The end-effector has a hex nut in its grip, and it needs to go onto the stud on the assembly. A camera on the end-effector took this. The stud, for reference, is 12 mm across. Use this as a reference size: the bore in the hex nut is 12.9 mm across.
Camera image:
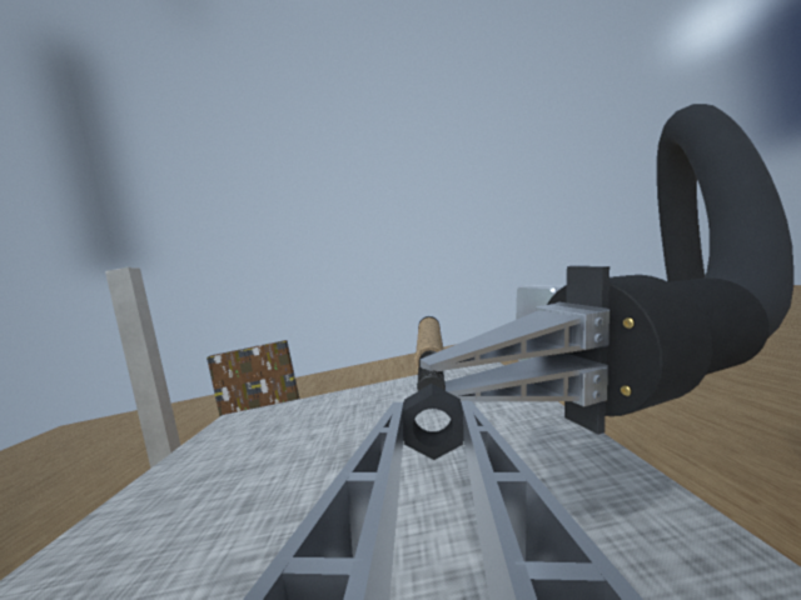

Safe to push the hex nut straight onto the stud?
Yes. It's lined up and straight, so slide it straight on.

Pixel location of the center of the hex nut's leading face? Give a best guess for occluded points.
x=432, y=413

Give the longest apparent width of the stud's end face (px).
28

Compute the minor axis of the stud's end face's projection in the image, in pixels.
27

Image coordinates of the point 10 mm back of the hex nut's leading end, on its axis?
x=432, y=427

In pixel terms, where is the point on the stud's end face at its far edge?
x=431, y=402

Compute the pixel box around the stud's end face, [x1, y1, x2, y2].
[417, 375, 445, 402]

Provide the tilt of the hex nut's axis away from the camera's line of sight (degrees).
26

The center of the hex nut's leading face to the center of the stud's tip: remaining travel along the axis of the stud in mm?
22 mm

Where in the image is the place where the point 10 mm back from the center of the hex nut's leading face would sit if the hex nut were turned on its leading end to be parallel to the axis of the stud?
x=433, y=427

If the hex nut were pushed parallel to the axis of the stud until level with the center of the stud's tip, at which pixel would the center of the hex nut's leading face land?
x=431, y=389
